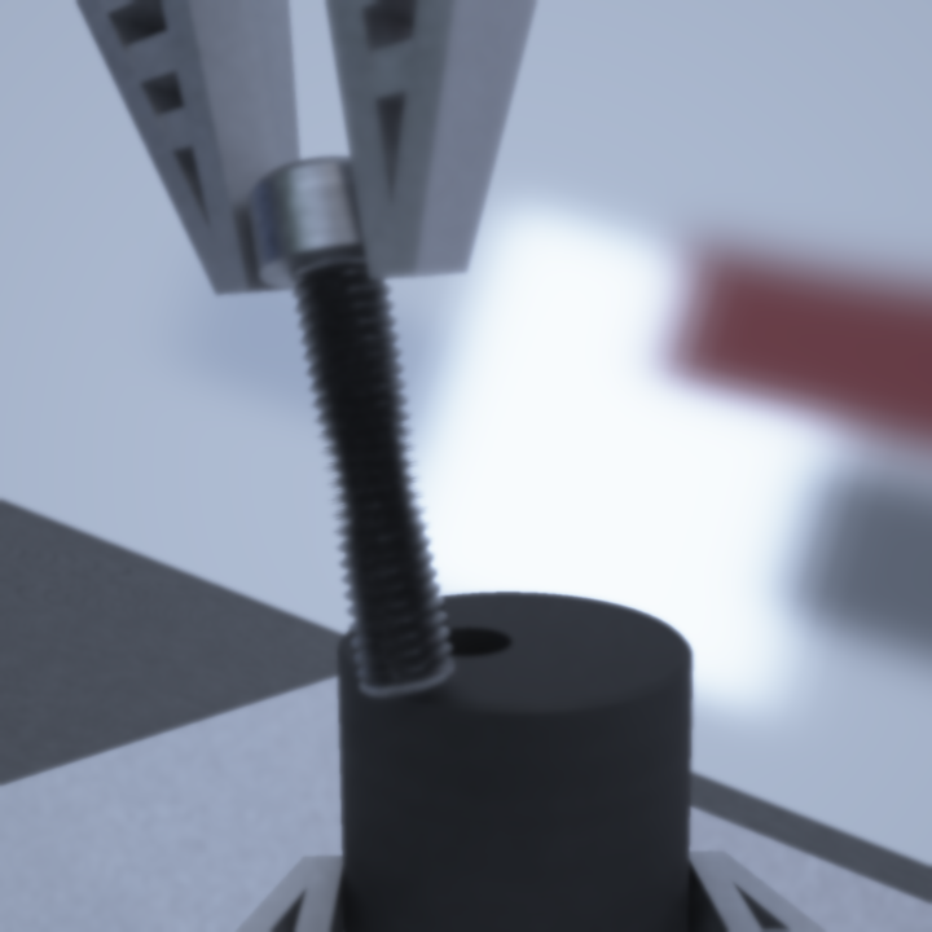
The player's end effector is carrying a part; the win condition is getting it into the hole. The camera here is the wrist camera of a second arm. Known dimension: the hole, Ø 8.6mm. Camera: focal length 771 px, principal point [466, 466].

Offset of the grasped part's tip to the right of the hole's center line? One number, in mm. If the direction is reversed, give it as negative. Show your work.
Tip at [408, 680], hole at [467, 641]
Gap along the axis ≈ 0.8 mm
Pushed straight in, it lands at [408, 690]
Its miss has a component of 59.4 px to the left
Scale that way ≈ 11.33 px/mm
Offset = 59.4 / 11.33 = 5.2 mm
Answer: -5.2

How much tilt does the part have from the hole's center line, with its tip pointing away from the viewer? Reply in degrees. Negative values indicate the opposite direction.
-6

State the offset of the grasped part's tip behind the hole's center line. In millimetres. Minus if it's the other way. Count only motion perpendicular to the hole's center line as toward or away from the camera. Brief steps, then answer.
Tip at [408, 680], hole at [467, 641]
Gap along the axis ≈ 0.8 mm
Pushed straight in, it lands at [408, 690]
Its miss has a component of 47.5 px toward the viewer
Scale that way ≈ 4.02 px/mm
Offset = 47.5 / 4.02 = 11.8 mm
Answer: -11.8

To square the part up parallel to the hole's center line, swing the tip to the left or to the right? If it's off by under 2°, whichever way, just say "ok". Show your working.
Tip at [408, 680]
30 mm back along its center line: [346, 312]
If it were straight, that would be at [402, 301]
The difference has a component of 59.2 px to the left
At about 12.8 px/mm, that's 59.2 / 12.8 = 4.6 mm
Its tail end leans asin(4.6 / 30) = 9° that way, so its tip points to the right
Answer: Left

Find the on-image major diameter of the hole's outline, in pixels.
90 px

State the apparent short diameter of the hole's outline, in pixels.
29 px

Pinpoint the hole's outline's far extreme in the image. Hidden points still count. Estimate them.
[466, 627]

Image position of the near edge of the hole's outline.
[469, 656]

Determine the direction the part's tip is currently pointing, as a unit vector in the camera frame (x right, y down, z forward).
[0.17, 0.99, 0.01]
